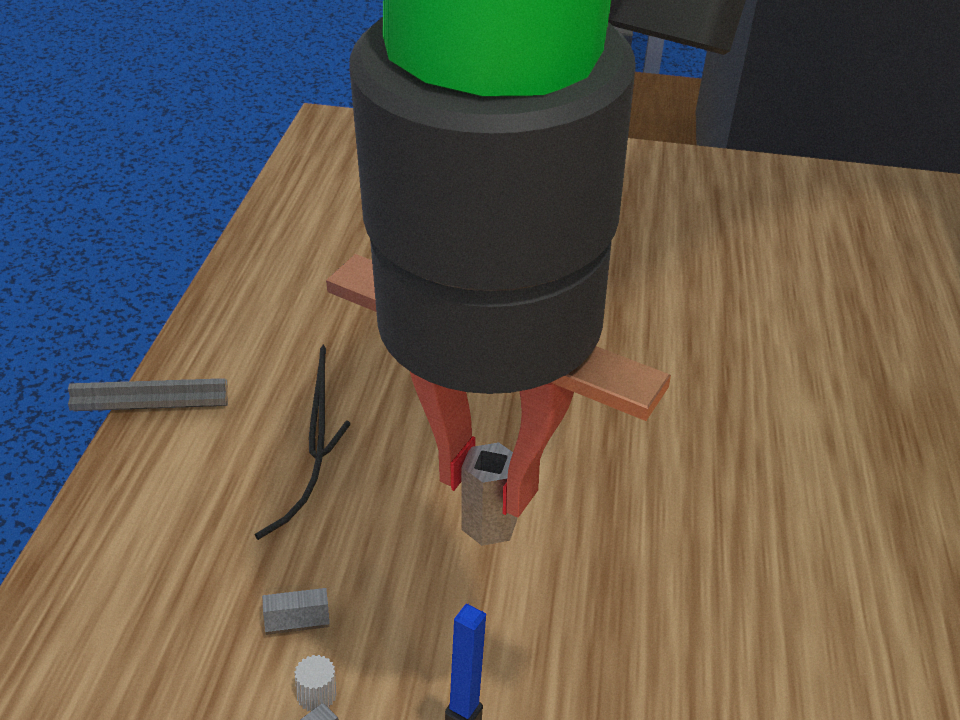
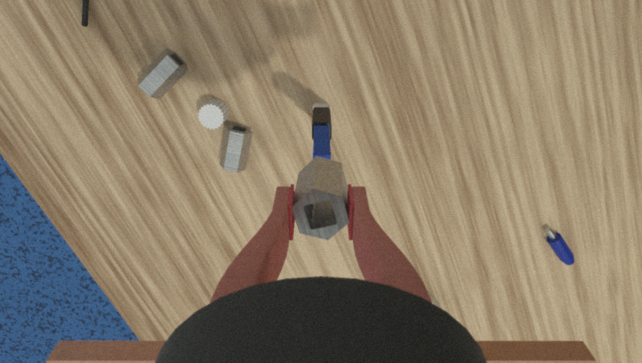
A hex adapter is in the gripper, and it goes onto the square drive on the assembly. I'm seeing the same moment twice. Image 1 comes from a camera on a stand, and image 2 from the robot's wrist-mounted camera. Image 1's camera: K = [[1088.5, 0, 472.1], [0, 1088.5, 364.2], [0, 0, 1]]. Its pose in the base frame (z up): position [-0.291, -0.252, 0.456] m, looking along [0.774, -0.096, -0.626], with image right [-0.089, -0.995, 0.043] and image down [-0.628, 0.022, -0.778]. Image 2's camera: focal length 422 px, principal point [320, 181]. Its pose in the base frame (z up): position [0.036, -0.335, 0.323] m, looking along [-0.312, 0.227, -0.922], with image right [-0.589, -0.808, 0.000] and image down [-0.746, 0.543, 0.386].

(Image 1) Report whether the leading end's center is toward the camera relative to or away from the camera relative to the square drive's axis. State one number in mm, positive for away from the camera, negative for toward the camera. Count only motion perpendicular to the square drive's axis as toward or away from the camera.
+8.2
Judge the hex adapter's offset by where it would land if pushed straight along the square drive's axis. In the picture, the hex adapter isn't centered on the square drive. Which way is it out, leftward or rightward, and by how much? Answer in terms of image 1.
Rightward, 4.8 mm
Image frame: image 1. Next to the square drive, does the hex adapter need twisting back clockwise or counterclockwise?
clockwise
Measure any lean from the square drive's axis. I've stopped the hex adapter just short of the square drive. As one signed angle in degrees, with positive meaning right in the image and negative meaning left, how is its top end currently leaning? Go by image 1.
-2°
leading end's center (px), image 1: [489, 525]
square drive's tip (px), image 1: [470, 613]
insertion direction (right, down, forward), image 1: [-0.04, 0.78, 0.63]
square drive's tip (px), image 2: [321, 165]
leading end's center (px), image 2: [323, 178]
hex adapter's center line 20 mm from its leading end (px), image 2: [321, 199]
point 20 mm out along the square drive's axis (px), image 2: [321, 180]
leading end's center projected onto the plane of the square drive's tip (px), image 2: [322, 147]
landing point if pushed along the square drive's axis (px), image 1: [484, 598]
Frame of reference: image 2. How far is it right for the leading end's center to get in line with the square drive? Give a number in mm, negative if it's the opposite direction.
-0.6
